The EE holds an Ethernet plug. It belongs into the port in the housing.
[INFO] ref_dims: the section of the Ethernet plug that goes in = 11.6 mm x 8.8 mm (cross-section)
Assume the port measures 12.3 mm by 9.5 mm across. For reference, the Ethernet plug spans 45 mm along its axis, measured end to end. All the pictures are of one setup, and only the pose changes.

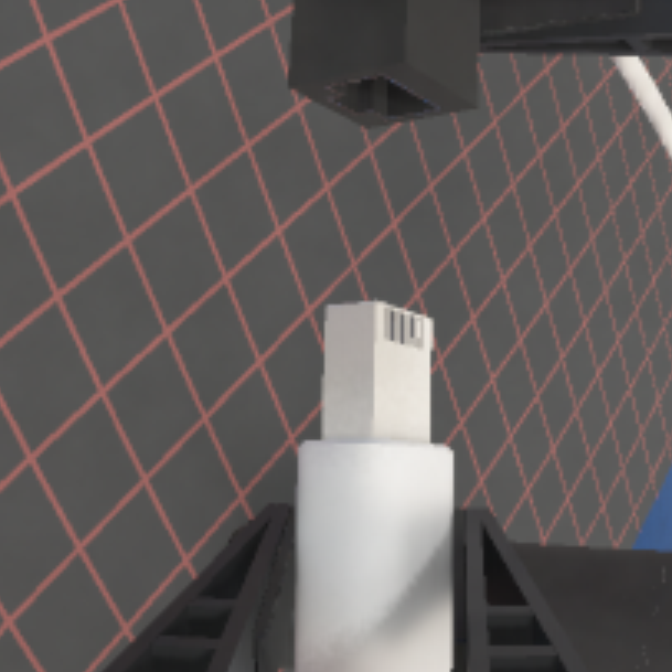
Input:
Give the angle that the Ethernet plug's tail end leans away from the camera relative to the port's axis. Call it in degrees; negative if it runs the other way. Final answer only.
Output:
-0.2

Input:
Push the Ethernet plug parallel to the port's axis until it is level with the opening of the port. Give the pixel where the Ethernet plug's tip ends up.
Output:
[385, 98]

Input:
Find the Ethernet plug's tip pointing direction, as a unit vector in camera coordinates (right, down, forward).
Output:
[0.01, -0.97, 0.25]

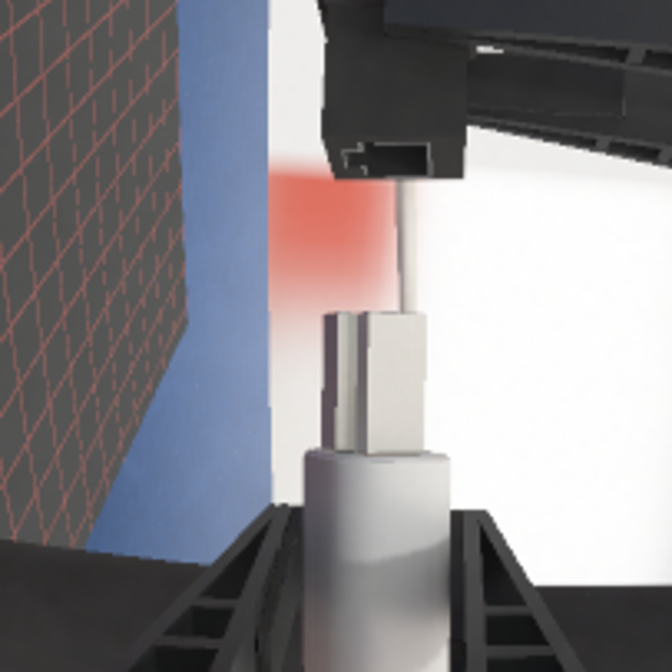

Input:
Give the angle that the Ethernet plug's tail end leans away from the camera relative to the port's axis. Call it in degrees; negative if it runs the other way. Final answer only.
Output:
7.4

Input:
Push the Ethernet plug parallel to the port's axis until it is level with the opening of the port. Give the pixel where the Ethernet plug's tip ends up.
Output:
[382, 148]

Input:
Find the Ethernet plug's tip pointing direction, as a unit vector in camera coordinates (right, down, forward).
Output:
[0.01, -0.99, 0.12]

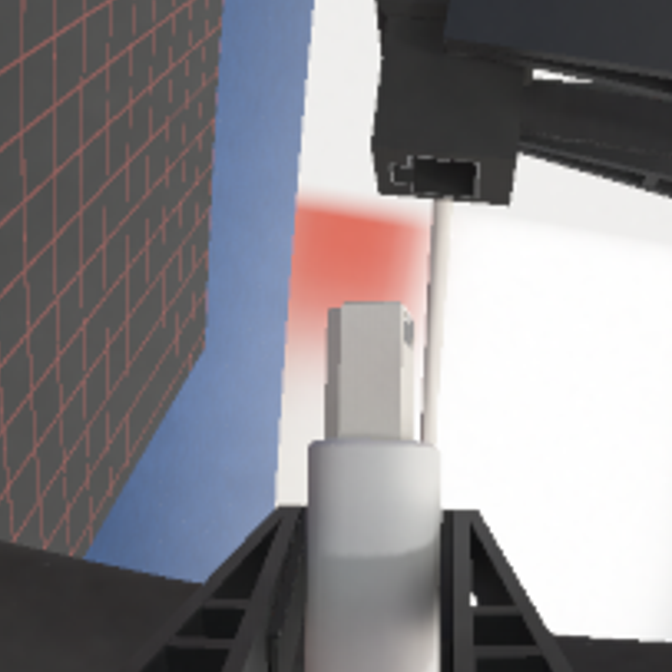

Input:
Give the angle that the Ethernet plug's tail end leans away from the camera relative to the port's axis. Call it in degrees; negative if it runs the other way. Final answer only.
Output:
1.9

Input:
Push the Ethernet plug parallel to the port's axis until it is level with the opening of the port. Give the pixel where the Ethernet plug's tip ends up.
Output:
[395, 175]

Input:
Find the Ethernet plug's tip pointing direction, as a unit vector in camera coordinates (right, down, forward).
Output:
[0.01, -0.97, 0.25]

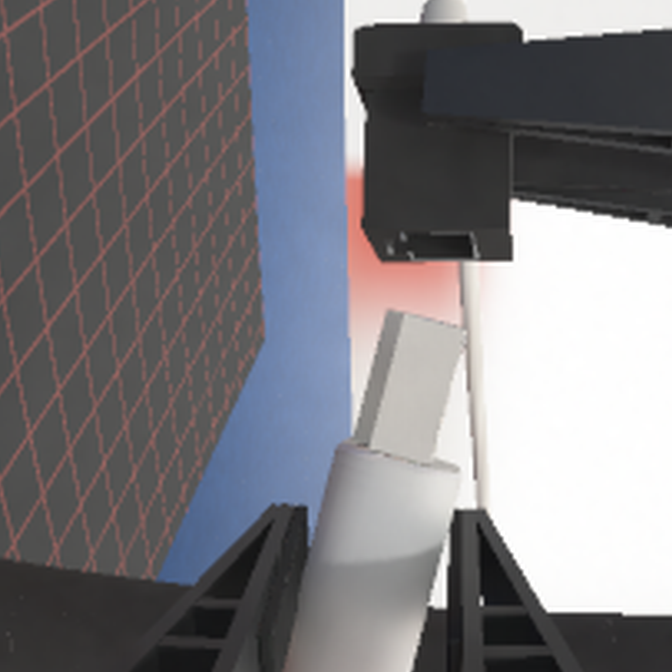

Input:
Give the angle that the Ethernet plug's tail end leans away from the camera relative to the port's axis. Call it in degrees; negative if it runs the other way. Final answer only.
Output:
8.1

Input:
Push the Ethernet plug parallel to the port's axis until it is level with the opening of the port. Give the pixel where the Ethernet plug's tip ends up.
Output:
[438, 236]

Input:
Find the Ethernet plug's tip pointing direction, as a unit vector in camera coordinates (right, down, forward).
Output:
[0.25, -0.96, 0.11]

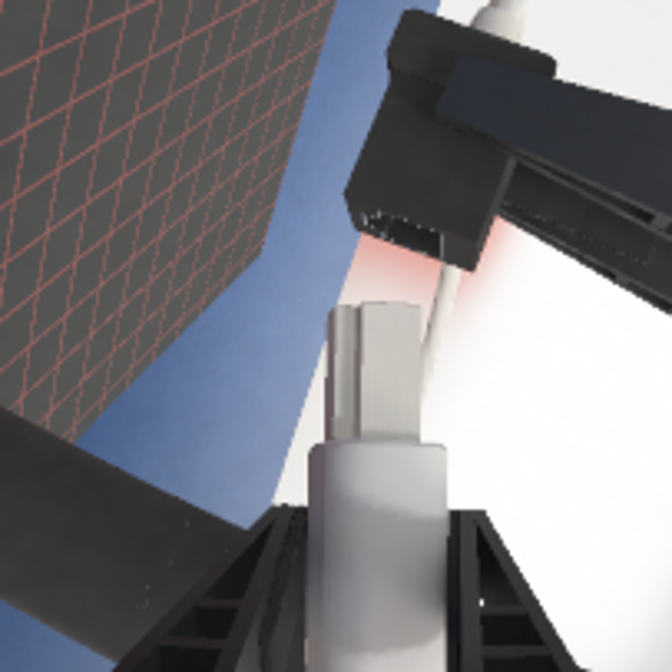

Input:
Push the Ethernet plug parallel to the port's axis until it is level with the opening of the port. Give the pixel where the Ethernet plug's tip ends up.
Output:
[413, 225]

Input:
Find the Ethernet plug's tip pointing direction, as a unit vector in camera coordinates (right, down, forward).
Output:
[0.01, -0.97, 0.25]

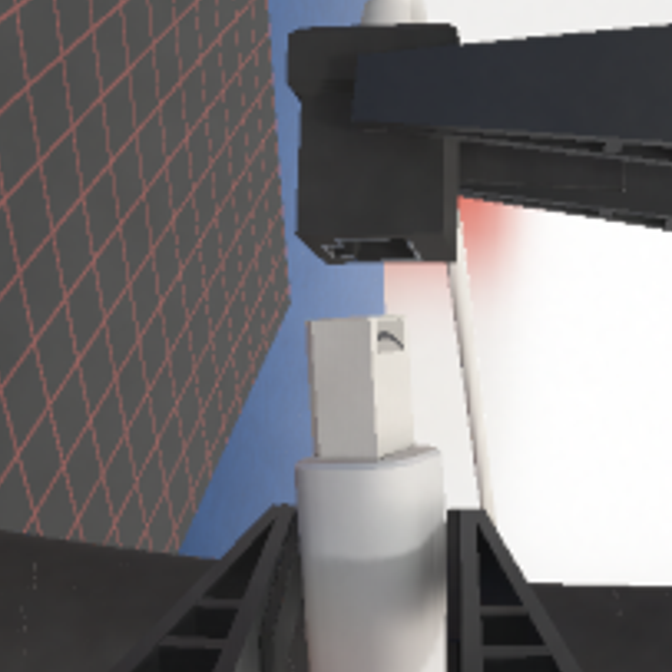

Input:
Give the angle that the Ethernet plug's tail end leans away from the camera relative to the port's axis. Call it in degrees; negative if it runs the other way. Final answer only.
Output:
7.9

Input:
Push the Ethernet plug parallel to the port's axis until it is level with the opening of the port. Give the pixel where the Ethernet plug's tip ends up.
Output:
[362, 240]

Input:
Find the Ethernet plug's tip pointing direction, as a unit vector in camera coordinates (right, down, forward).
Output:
[-0.06, -1.00, 0.07]

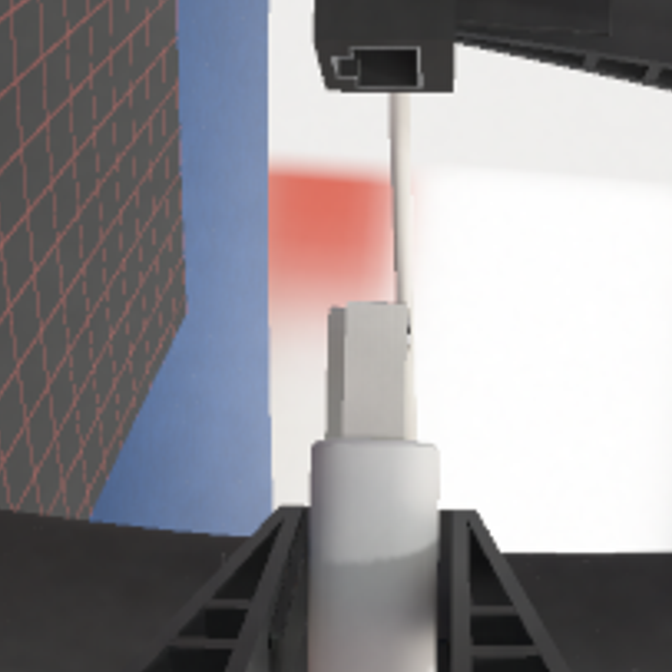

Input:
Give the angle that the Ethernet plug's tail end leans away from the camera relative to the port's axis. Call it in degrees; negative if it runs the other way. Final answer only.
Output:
0.0

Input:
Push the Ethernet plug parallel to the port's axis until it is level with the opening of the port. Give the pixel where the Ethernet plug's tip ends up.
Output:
[386, 67]

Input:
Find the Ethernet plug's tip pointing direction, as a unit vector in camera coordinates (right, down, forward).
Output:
[0.01, -0.97, 0.25]

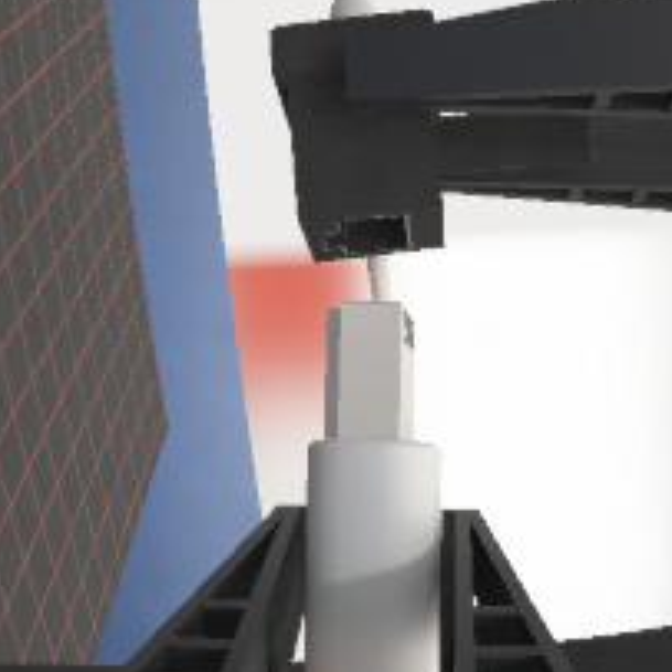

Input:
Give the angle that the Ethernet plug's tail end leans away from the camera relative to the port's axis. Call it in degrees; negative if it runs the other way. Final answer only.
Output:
3.5

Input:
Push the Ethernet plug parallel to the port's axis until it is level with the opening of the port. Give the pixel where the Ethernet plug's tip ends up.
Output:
[371, 231]

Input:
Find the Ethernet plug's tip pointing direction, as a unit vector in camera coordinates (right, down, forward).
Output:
[0.01, -0.97, 0.25]
